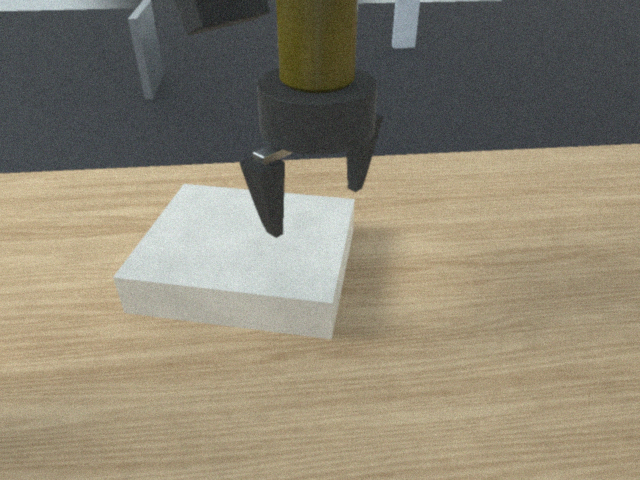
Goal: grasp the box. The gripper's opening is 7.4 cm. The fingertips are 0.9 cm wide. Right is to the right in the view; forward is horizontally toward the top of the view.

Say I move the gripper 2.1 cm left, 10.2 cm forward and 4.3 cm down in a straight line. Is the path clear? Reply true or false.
true
